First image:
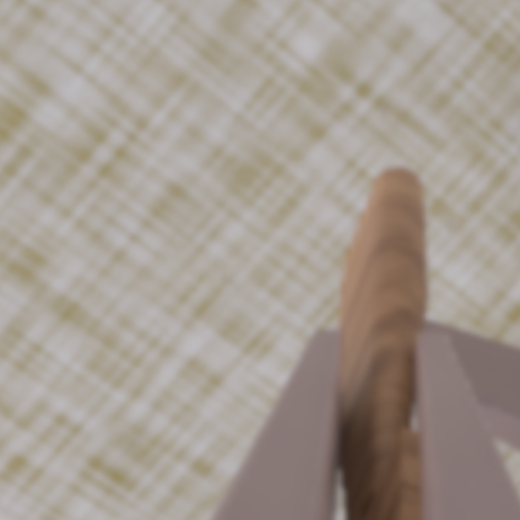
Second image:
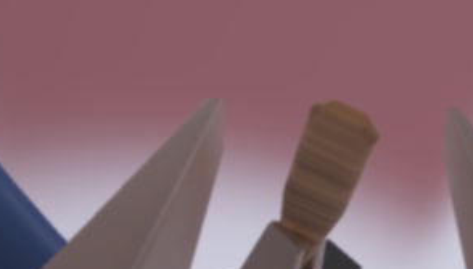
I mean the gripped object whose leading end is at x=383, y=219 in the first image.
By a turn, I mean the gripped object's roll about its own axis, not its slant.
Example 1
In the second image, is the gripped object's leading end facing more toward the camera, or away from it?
Toward

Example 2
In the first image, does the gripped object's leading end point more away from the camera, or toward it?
Away

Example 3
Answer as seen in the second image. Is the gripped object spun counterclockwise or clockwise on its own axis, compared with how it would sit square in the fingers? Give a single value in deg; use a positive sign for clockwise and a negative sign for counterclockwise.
-18

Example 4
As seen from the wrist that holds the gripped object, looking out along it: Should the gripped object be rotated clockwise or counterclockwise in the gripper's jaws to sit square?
Counterclockwise
